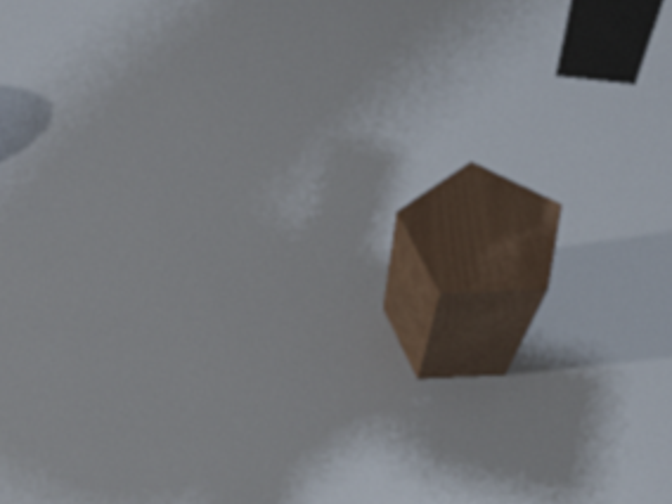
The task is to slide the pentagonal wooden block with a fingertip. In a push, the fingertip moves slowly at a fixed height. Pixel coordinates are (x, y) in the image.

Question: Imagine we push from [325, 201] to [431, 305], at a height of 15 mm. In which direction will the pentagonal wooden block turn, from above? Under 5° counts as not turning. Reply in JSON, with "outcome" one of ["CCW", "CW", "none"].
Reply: {"outcome": "CCW"}
